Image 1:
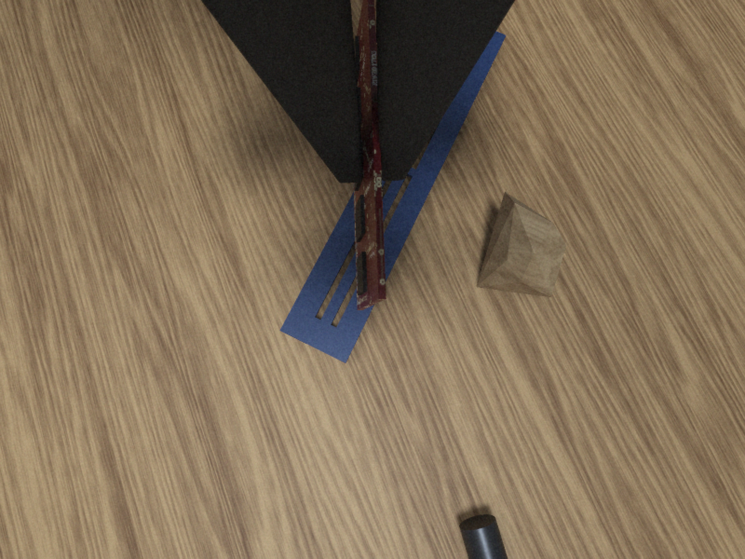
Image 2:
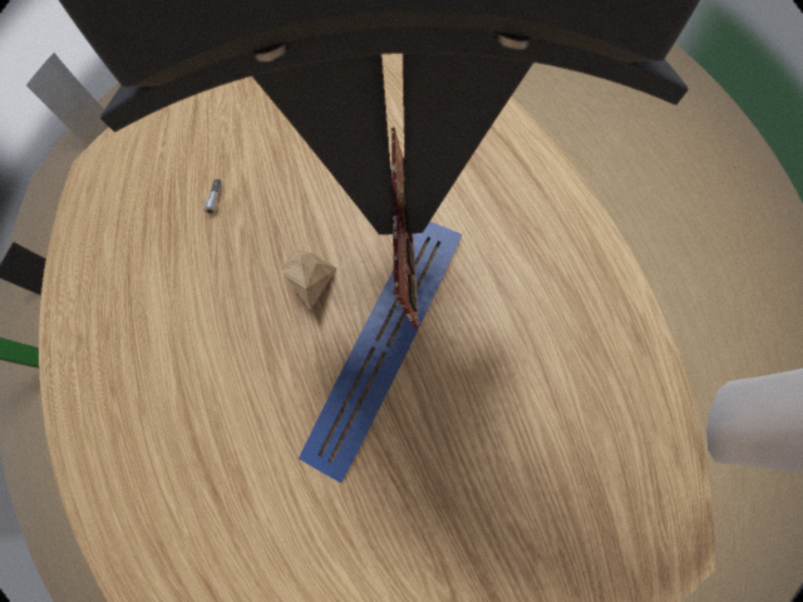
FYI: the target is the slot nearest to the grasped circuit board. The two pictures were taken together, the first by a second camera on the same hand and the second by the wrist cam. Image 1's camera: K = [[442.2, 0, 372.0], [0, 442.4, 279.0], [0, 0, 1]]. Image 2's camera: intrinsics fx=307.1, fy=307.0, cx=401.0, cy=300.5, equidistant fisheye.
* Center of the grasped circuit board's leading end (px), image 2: [412, 246]
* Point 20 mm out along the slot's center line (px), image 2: [414, 279]
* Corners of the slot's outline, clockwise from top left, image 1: [392, 168], [397, 170], [321, 318], [315, 315]
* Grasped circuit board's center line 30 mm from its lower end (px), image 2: [397, 201]
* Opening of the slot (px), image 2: [415, 291]
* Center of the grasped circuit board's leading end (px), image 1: [356, 186]
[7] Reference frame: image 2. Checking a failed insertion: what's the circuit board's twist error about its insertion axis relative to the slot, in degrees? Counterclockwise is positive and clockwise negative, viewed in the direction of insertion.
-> 28°
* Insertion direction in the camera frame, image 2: [0.06, 0.27, 0.96]
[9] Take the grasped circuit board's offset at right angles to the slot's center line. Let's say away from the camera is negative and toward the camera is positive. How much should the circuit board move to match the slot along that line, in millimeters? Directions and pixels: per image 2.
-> +2.0 mm
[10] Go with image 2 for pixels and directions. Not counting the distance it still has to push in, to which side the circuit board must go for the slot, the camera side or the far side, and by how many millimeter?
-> To the camera side, 2.0 mm.
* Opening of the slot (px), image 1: [358, 240]
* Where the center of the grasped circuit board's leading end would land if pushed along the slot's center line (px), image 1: [358, 244]
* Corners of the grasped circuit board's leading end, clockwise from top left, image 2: [407, 186], [410, 185], [418, 324], [414, 325]
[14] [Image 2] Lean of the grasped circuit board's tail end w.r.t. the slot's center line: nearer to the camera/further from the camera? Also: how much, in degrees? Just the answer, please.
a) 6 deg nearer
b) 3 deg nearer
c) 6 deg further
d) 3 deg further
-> c
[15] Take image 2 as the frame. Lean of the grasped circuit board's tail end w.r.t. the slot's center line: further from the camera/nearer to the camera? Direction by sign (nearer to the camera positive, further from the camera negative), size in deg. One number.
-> -6
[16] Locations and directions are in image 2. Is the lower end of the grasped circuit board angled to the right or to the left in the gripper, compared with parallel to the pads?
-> Right
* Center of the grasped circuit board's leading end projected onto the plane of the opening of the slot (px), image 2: [414, 287]
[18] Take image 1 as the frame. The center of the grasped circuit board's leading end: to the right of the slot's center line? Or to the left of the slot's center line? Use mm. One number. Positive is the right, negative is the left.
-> 0.2
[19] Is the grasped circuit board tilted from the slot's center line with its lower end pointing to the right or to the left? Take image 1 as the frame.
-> Left
